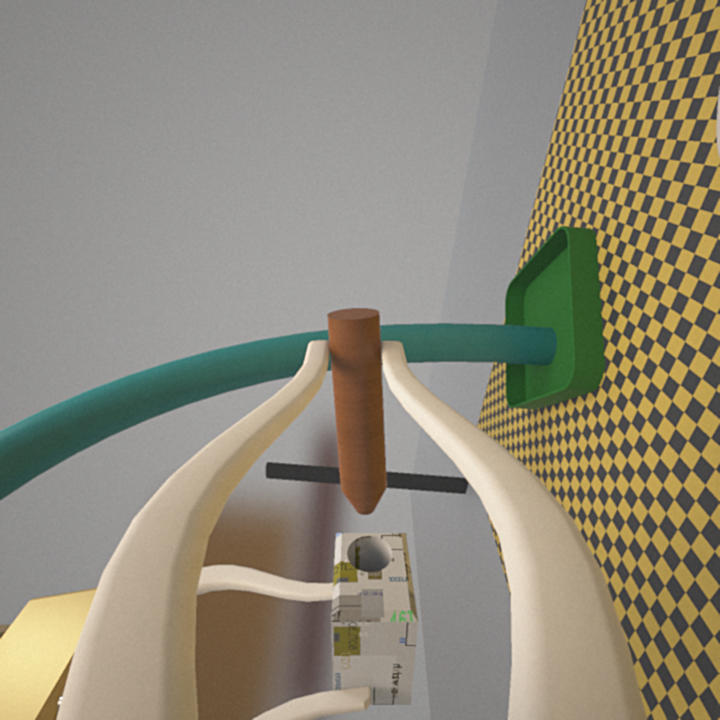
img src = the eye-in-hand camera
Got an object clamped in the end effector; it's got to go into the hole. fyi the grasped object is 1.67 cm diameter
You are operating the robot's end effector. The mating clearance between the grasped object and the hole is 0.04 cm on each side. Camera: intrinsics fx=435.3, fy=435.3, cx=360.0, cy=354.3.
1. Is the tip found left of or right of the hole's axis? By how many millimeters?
left, 1.9 mm

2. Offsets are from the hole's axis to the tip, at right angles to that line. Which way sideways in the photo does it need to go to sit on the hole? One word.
right

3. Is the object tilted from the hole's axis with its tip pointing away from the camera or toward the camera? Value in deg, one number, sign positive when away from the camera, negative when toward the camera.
-5

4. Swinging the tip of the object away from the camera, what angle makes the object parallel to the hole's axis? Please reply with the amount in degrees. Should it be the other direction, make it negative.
5

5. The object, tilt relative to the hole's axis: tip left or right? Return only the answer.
right

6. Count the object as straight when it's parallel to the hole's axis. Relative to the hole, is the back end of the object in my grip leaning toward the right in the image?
No

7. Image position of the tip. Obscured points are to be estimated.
[365, 508]

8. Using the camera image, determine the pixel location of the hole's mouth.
[369, 553]

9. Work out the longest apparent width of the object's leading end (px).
19 px

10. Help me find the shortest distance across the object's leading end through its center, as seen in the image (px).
12 px

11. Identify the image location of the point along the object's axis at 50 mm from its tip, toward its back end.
[357, 382]

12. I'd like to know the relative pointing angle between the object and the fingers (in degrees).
96°

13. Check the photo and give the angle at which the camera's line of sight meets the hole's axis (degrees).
42°

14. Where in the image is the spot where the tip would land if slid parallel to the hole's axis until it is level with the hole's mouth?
[364, 551]

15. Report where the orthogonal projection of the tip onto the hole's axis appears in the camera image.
[370, 510]
